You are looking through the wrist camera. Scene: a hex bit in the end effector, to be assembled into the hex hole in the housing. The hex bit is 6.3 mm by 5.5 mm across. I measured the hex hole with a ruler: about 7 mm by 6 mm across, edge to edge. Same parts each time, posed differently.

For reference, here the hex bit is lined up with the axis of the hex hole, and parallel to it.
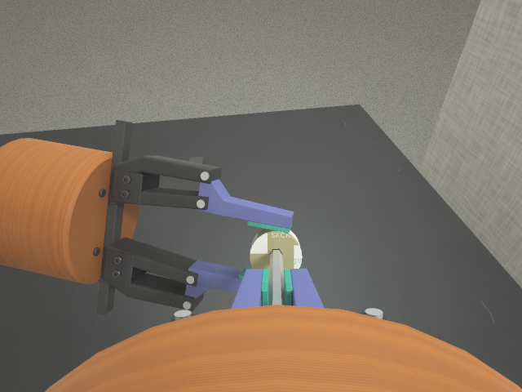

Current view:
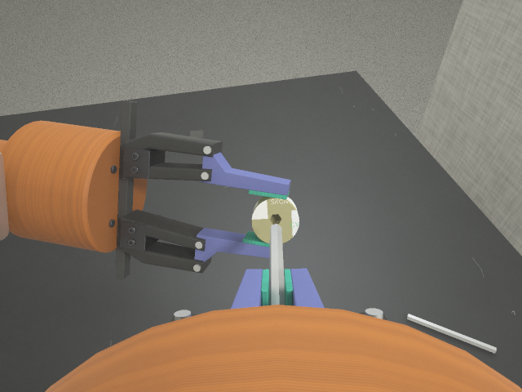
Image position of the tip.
[275, 228]
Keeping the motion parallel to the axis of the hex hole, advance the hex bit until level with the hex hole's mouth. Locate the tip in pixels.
[275, 216]
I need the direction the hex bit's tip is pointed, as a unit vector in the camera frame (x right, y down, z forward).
[0.03, -0.40, 0.92]

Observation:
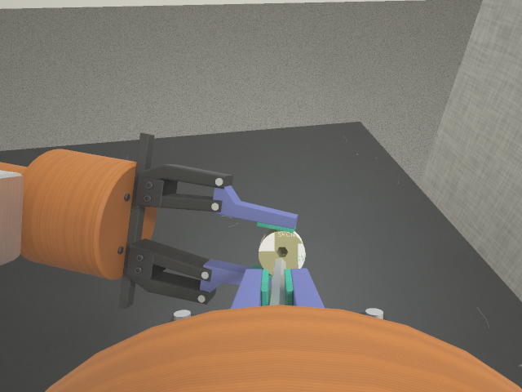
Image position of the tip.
[279, 263]
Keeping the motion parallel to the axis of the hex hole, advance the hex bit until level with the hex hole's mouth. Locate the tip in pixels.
[279, 252]
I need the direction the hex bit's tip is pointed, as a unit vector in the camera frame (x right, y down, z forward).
[0.06, -0.03, 1.00]

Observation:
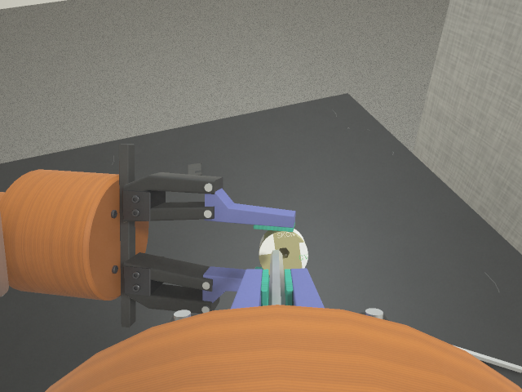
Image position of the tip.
[276, 254]
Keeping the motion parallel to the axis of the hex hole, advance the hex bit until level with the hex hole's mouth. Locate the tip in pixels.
[275, 247]
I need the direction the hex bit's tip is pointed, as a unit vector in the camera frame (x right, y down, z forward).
[0.03, -0.12, 0.99]

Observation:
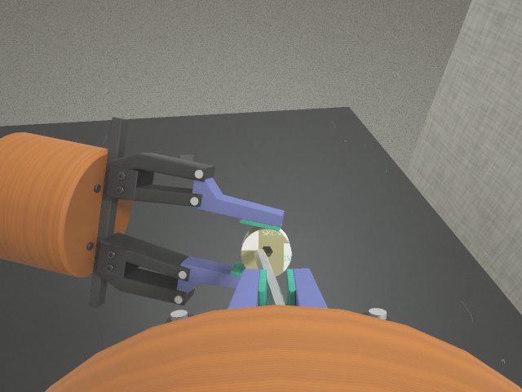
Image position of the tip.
[259, 254]
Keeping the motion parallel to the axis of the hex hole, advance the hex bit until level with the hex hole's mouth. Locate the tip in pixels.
[260, 250]
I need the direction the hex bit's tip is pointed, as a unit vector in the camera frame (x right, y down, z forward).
[-0.10, -0.13, 0.99]

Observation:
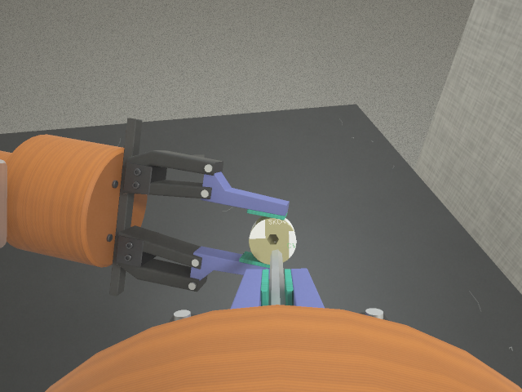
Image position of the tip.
[276, 254]
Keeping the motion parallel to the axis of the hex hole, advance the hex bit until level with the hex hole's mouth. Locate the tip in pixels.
[276, 244]
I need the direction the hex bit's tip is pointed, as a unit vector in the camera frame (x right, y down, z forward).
[0.03, -0.12, 0.99]

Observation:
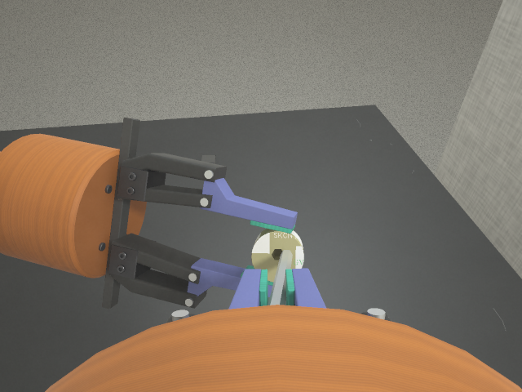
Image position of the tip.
[286, 254]
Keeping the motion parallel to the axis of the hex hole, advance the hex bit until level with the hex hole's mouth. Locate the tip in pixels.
[286, 254]
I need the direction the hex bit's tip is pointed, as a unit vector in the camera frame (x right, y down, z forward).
[0.12, -0.12, 0.98]

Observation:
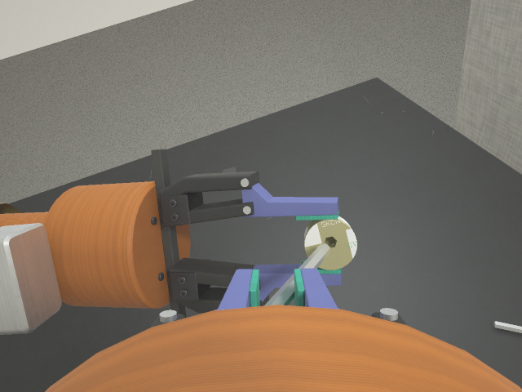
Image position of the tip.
[324, 248]
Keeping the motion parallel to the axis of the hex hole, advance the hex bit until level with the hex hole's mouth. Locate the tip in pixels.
[323, 244]
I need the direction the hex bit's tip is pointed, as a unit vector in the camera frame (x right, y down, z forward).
[0.42, -0.20, 0.89]
